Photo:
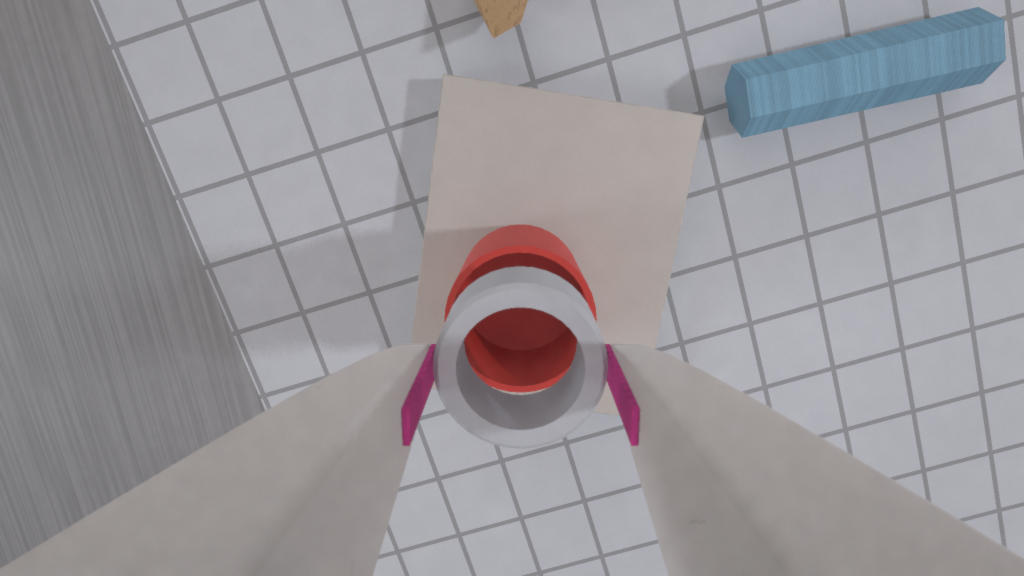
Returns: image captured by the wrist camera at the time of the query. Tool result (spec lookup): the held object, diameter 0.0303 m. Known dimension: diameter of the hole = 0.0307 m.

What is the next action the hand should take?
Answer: It's lined up and straight, so push it straight in.
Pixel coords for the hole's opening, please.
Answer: (520, 321)
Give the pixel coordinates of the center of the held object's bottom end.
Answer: (520, 342)
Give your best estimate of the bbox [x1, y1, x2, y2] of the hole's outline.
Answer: [451, 252, 589, 386]
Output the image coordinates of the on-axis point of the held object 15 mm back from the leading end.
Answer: (520, 367)
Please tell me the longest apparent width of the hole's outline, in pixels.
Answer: 138 px
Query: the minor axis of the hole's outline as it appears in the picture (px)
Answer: 133 px
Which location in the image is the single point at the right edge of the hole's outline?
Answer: (589, 321)
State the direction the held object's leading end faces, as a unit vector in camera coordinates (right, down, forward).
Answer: [0.00, -0.22, 0.97]
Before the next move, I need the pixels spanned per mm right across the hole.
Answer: 4.5
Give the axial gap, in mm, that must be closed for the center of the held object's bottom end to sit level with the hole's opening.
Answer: 15.3 mm
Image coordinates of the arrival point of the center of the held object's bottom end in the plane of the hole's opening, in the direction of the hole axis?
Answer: (520, 321)
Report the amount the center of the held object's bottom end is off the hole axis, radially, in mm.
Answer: 0.0 mm
